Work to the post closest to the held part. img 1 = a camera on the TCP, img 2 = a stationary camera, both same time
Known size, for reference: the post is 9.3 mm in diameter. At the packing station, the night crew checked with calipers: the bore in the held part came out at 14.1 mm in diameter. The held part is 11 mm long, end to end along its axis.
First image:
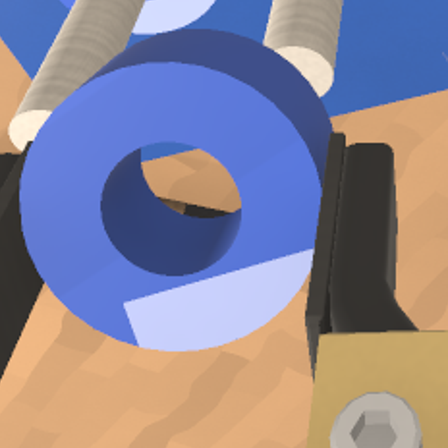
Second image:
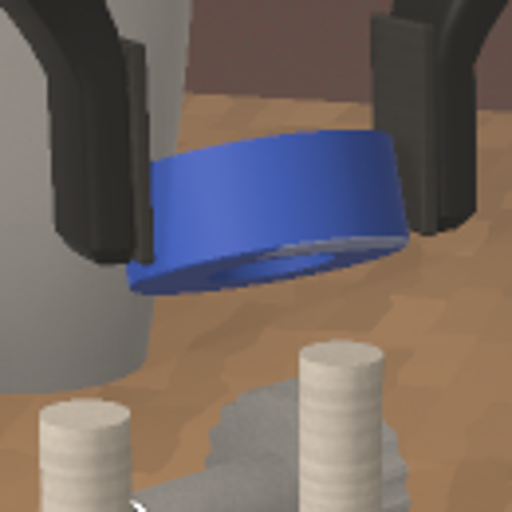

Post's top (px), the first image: [295, 75]
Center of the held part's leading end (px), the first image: [203, 159]
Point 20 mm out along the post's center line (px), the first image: [270, 213]
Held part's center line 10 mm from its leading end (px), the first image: [175, 202]
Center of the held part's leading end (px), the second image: [270, 267]
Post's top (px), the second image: [341, 353]
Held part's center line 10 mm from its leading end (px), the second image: [254, 175]
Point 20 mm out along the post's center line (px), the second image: [342, 175]
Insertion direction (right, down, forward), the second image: [-0.02, 0.94, 0.34]
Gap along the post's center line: 11.1 mm
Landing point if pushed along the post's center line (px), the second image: [270, 367]
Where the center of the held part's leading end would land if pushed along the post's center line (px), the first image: [222, 87]
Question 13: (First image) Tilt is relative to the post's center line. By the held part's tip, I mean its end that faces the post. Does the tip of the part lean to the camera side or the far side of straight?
It leans to the far side, by 23°.
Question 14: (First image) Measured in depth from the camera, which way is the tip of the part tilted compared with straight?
Away from the camera
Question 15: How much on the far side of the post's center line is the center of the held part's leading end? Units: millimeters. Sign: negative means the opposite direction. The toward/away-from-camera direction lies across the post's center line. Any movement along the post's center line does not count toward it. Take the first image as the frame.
4.2
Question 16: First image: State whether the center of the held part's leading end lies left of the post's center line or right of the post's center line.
Left
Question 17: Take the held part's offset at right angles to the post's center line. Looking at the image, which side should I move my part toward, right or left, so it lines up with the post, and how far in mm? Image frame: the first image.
Right, 8.2 mm
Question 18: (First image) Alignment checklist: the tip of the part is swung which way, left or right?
right
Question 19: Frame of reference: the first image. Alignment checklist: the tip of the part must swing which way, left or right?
left
